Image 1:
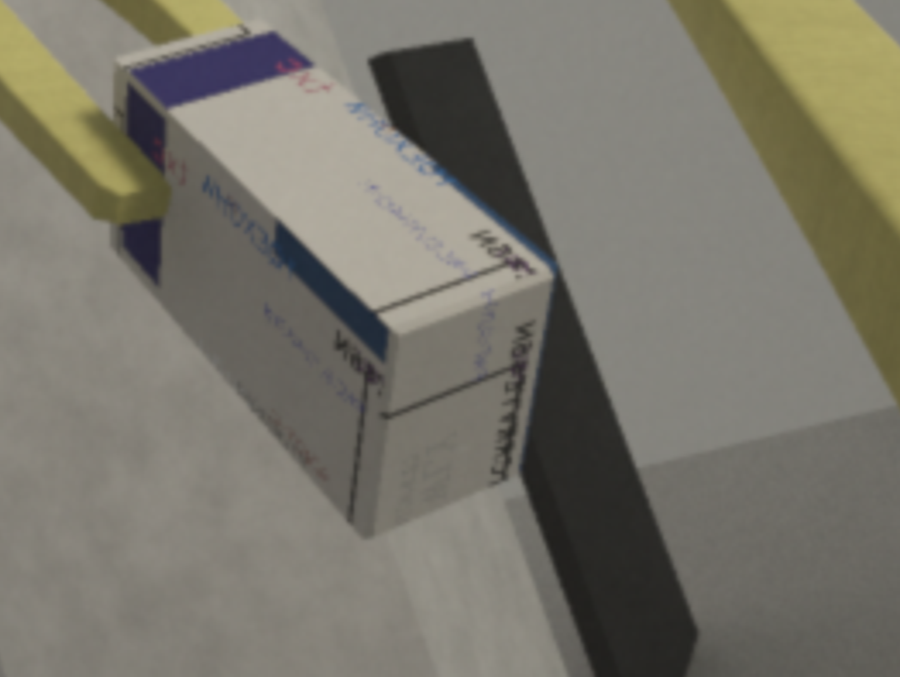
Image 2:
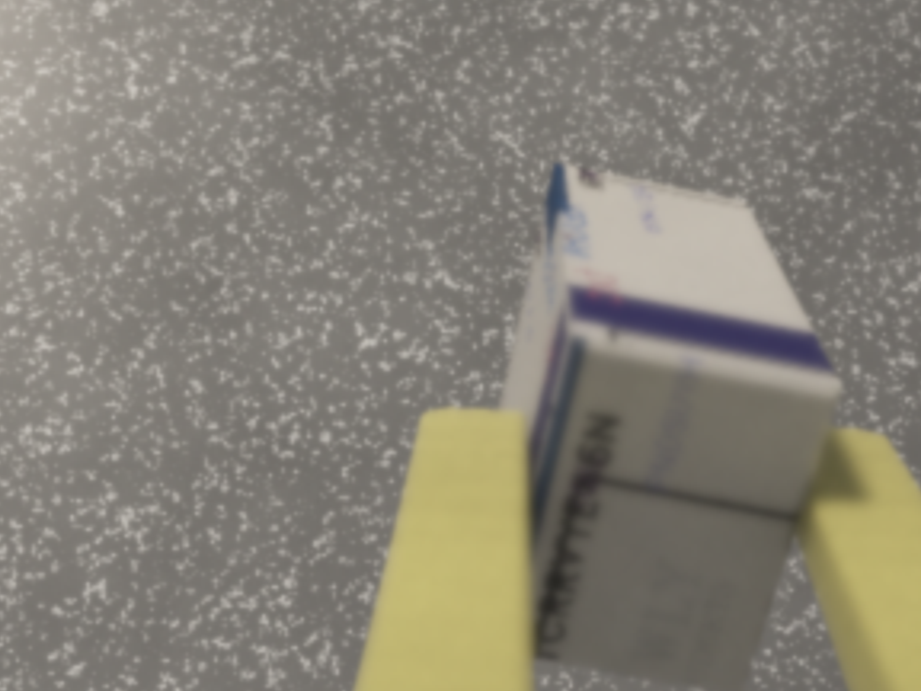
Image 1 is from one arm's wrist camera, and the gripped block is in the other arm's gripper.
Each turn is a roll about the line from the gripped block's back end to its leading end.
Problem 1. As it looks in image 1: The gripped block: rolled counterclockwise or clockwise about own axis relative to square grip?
counterclockwise
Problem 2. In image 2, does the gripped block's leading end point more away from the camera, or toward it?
away
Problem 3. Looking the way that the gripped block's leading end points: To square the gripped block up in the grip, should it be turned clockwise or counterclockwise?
counterclockwise
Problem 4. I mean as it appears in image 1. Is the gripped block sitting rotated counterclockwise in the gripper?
yes
